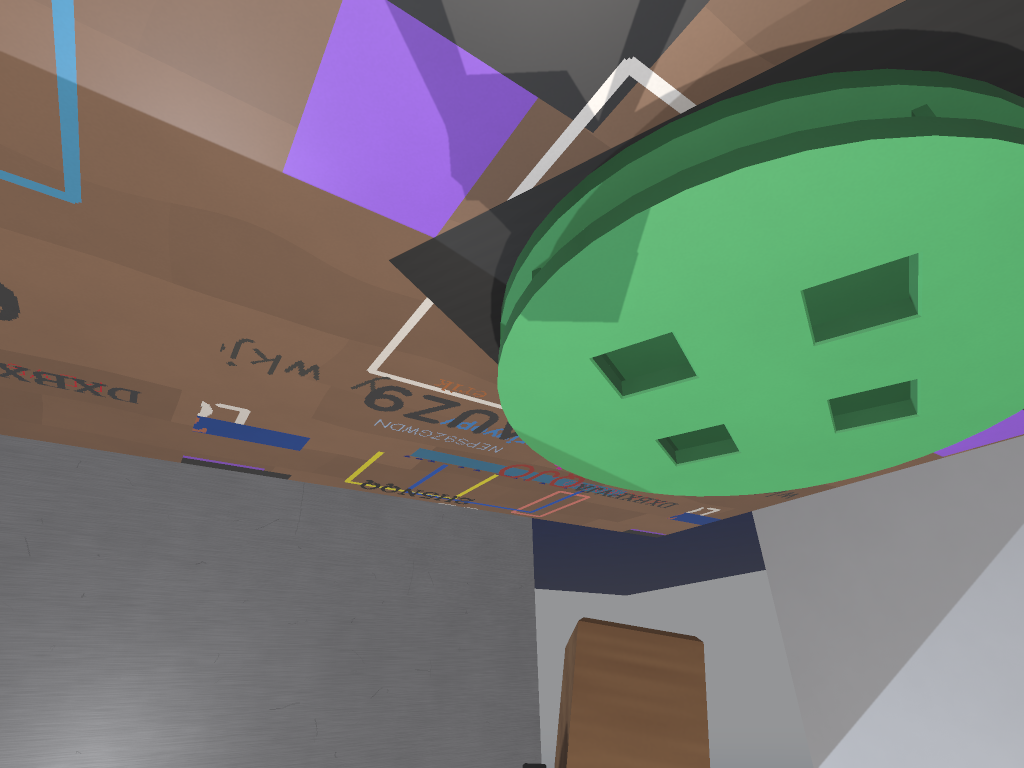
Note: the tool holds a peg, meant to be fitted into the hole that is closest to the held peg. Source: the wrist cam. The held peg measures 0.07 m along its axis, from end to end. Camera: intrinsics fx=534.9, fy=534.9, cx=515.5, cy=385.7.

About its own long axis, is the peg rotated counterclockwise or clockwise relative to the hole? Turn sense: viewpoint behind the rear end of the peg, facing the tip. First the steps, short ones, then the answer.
Across its tip, its midline runs from [576, 630] to [680, 648]
Matched to the hole, that would run from [581, 638] to [679, 640]
So it's rolled about 33° clockwise
Answer: Clockwise

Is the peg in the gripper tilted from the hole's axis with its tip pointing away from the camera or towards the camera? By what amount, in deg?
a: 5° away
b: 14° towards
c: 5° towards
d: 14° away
a

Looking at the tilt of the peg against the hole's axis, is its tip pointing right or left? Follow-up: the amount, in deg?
6° right

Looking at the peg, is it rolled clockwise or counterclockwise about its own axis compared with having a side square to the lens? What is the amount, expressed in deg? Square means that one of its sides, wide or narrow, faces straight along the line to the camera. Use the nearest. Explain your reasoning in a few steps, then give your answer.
Across its tip, its midline runs from [576, 630] to [680, 648]
Square to the camera, that would run from [576, 632] to [681, 646]
So it's rolled about 11° clockwise
Answer: 11° clockwise

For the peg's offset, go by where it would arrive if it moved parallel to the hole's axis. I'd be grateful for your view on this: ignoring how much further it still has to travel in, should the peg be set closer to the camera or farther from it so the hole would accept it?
farther

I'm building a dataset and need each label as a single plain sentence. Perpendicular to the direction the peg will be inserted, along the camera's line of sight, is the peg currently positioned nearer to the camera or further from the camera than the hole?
It is positioned nearer to the camera.

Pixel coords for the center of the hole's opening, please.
[645, 368]

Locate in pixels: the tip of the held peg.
[628, 639]

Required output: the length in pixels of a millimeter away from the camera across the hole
1.7

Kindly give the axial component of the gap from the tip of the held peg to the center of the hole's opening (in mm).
85.7

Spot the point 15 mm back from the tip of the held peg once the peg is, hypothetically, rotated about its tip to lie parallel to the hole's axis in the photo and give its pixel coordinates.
[634, 717]

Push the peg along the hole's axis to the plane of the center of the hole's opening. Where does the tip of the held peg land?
[604, 342]
